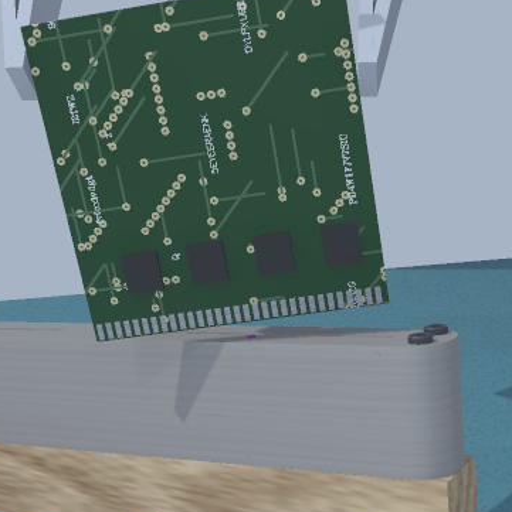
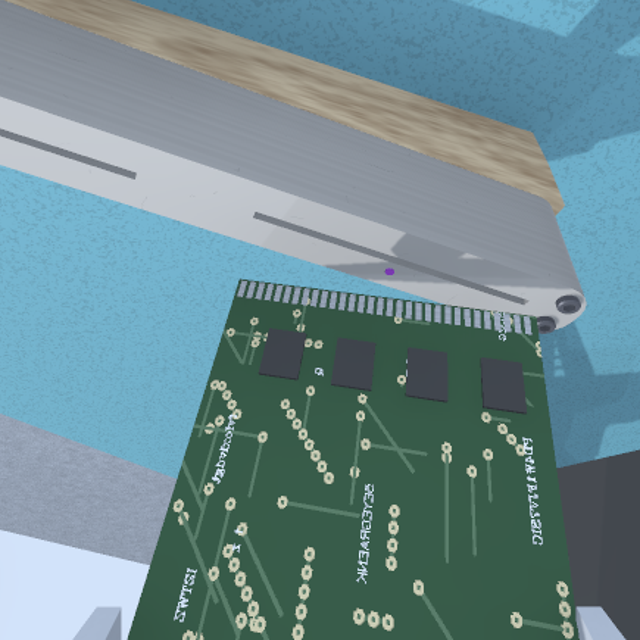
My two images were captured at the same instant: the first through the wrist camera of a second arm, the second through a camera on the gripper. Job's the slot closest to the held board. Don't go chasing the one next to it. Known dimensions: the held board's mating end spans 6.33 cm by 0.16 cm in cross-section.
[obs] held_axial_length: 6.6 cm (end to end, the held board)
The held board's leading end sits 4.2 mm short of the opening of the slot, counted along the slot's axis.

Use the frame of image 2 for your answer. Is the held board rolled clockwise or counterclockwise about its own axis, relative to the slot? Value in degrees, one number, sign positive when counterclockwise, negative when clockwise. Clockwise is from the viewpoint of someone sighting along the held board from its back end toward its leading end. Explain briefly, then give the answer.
Across its leading end, its midline runs from (245, 280) to (529, 316)
Matched to the slot, that would run from (246, 255) to (506, 337)
So it's rolled about 22° counterclockwise
Answer: +22
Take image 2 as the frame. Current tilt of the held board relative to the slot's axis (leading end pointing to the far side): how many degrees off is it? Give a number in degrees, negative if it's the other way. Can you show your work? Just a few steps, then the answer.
If it were straight, the held board would be seen about 56° from end-on
It's seen about 65° from end-on
Its back end leans 65 - 56 = 9° to the far side, so its leading end points to the near side
Answer: -9
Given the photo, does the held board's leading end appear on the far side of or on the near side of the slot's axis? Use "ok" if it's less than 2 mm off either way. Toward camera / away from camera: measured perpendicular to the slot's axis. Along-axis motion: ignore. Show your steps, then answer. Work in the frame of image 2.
Image 2: leading end at (382, 298), slot at (397, 261)
Image 1: leading end at (241, 321), slot at (260, 334)
Let g be the gap along the axis, d the offset away from image 2's camera, and s the offset to the right in image 2
s ≈ -3.1 mm
In image 2 it looks 7.7 mm out along the axis: 0.79 g + 0.61 d + 0.01 s = 7.7
In image 1 it looks 2.9 mm out along the axis: 0.98 g - 0.18 d - 0.02 s = 2.9
Solving: g = 4.2 mm, d = 7.2 mm
Answer: Far side
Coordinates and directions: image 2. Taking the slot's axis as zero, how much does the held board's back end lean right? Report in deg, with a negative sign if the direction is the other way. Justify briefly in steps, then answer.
Leading end at (382, 298)
30 mm back along its center line: (367, 467)
If it were straight, that would be at (381, 459)
The difference has a component of 14.4 px left
At about 5.97 px/mm, that's 14.4 / 5.97 = 2.4 mm
Its back end leans asin(2.4 / 30) = 5° that way, so its leading end points right
Answer: -5
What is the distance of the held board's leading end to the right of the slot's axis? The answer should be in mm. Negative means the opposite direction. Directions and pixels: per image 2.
-3.1
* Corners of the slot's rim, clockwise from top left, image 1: (142, 332), (147, 330), (393, 335), (389, 337)
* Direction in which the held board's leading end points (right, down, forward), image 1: [0.16, 0.93, 0.33]
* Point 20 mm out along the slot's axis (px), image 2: (398, 353)
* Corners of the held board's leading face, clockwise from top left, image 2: (244, 279), (530, 315), (529, 318), (245, 282)
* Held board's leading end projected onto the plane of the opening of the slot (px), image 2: (382, 281)
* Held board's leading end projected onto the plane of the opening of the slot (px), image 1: (243, 341)
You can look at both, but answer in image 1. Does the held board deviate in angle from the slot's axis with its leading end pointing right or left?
Right
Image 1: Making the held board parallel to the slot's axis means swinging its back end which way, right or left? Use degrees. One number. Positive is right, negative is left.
+5
